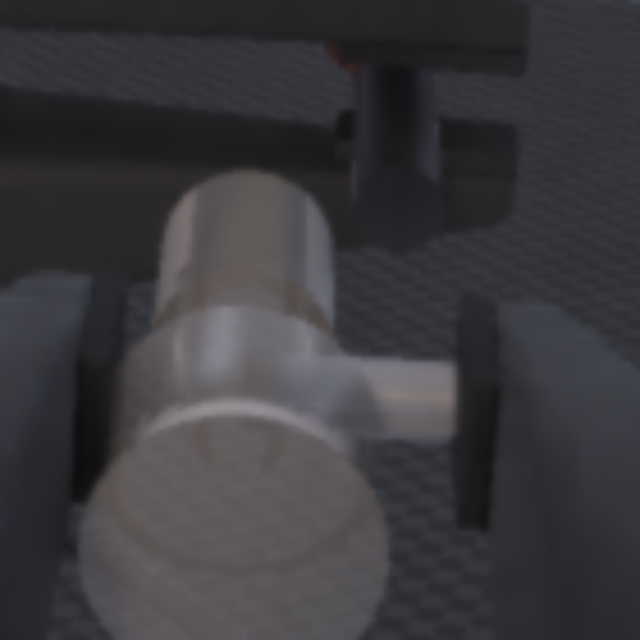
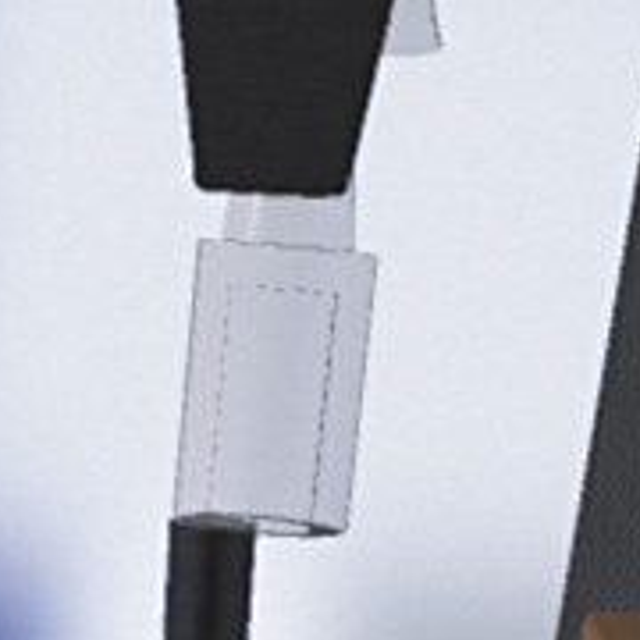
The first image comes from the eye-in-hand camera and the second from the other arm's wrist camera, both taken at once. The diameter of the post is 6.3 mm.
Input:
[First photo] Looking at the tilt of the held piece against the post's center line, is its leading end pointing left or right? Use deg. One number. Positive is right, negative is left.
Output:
-1
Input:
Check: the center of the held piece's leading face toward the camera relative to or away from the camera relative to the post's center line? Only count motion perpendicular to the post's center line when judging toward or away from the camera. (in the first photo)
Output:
away
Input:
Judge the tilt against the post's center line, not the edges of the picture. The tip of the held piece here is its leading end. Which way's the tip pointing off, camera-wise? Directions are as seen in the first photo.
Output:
Toward the camera.
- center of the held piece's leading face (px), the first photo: (247, 249)
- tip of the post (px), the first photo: (399, 210)
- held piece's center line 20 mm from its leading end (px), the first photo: (242, 367)
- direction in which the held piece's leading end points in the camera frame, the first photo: [0.03, -0.37, 0.93]
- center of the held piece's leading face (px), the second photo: (259, 524)
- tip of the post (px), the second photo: (213, 522)
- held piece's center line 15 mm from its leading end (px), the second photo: (283, 289)
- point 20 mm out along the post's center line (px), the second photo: (231, 227)
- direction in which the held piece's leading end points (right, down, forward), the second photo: [-0.09, 0.96, 0.25]
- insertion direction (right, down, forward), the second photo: [-0.05, 0.96, 0.27]
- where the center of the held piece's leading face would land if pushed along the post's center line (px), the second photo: (257, 547)
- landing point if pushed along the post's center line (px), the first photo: (248, 242)
